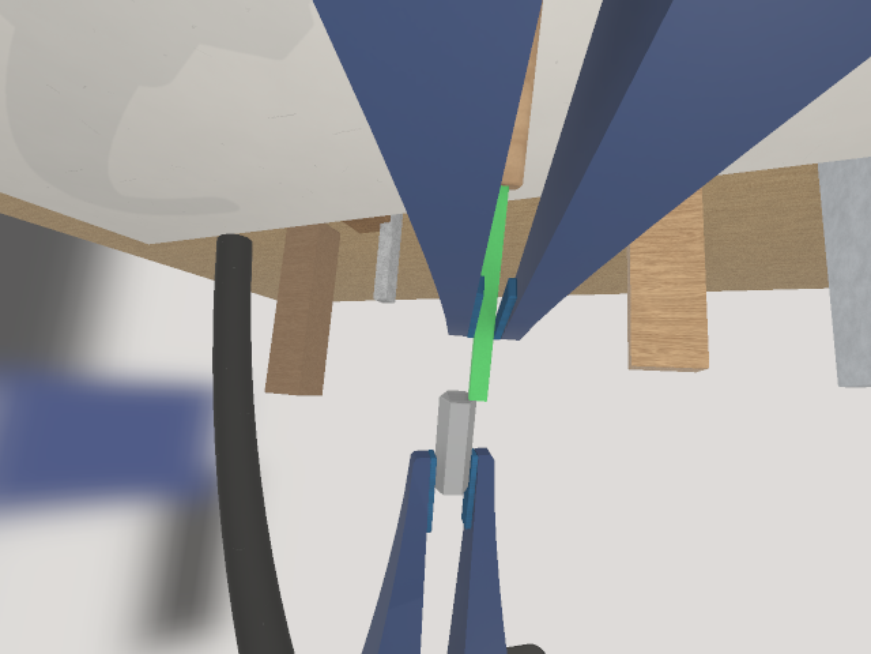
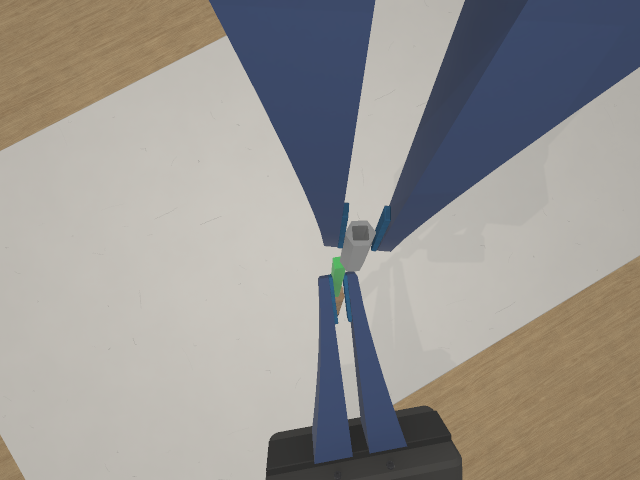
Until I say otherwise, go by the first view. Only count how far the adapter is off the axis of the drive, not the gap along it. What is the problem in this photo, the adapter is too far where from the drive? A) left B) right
A
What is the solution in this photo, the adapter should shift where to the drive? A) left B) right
B
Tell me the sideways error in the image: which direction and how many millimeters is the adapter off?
Left, 6.6 mm
